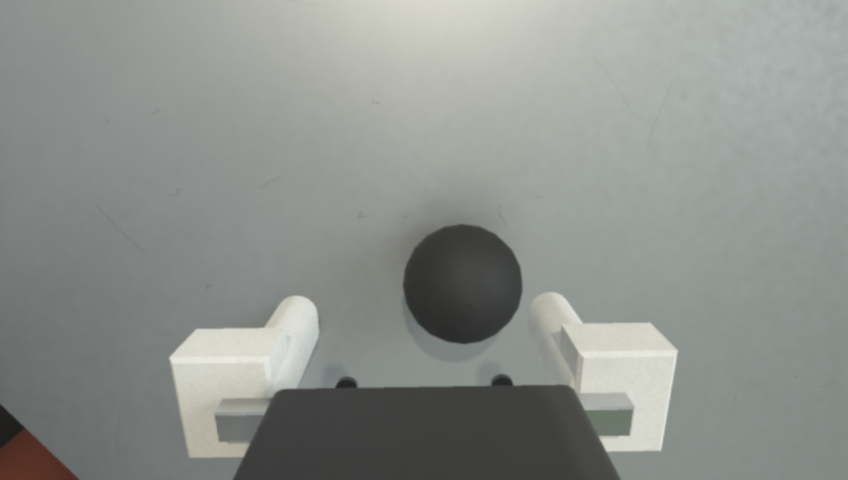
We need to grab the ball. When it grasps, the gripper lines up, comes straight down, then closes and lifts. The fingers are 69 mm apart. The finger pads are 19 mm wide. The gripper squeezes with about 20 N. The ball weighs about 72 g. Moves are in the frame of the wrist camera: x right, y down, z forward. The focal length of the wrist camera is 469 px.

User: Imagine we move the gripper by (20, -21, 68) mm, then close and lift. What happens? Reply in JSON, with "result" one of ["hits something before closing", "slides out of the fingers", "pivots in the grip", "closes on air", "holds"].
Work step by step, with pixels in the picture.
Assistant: Open fingertips: (392, 251) and (536, 249)
Their height above the table: 44 mm
Way in: clear.
The fingers overlap it by 14 mm from their tips.
They meet a corner or a slope.
That's too steep for friction to hold.
Answer: {"result": "slides out of the fingers"}

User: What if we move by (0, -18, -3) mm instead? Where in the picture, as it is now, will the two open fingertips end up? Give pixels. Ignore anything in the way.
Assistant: (317, 265) and (529, 262)

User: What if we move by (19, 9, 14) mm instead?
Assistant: (380, 337) and (570, 335)

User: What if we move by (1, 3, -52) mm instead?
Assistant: (271, 372) and (583, 368)

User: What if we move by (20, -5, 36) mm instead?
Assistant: (387, 293) and (556, 290)
